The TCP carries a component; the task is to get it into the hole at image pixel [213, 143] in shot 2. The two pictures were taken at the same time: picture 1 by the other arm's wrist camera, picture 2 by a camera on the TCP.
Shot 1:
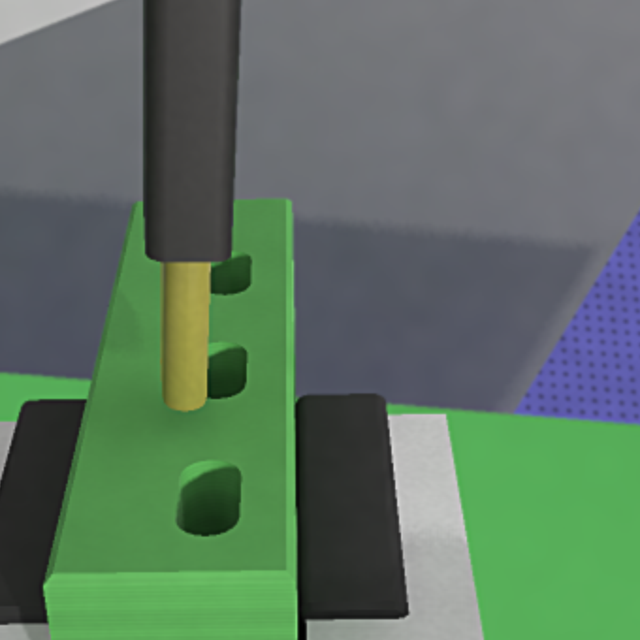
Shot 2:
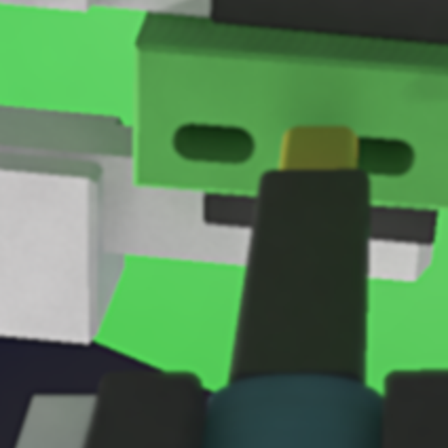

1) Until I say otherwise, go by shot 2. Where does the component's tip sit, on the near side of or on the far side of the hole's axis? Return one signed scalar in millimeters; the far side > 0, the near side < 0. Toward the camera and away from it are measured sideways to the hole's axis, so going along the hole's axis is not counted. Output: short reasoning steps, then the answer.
Shot 2: leading end at [320, 138], hole at [213, 143]
Shot 1: leading end at [183, 383], hole at [209, 496]
Let g be the gap along the axis, d the offset away from shot 2's camera, and s the offset to the right in shot 2
s ≈ 12.6 mm
In shot 2 it looks -3.4 mm out along the axis: 0.37 g + 0.92 d - 0.08 s = -3.4
In shot 1 it looks 9.6 mm out along the axis: 0.82 g - 0.09 d + 0.57 s = 9.6
Solving: g = 2.6 mm, d = -3.6 mm
=> -3.6

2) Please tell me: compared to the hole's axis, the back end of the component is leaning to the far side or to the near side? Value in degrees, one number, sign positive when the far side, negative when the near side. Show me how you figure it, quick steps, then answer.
Leading end at [320, 138]
50 mm back along its center line: [299, 372]
If it were straight, that would be at [309, 337]
The difference has a component of 36.8 px to the far side
At about 9.46 px/mm, that's 36.8 / 9.46 = 3.9 mm
Its back end leans asin(3.9 / 50) = 4° that way, so its leading end points to the near side
=> +4

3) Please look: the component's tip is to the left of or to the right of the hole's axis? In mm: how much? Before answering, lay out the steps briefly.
Leading end at [320, 138], hole at [213, 143]
Gap along the axis ≈ 2.6 mm
Pushed straight in, it lands at [320, 131]
Its miss has a component of 104.3 px right
Scale that way ≈ 8.27 px/mm
Offset = 104.3 / 8.27 = 12.6 mm
=> 12.6 mm right

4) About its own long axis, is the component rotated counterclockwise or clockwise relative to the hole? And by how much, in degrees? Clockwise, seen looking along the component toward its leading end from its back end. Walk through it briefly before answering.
Across its leading end, its midline runs from [285, 139] to [355, 138]
Matched to the hole, that would run from [285, 136] to [355, 141]
So it's rolled about 6° counterclockwise
=> 6 degrees counterclockwise
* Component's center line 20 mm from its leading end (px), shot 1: [187, 160]
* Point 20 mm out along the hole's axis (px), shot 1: [194, 261]
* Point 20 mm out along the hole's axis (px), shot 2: [199, 210]
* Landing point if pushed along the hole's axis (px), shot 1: [184, 409]
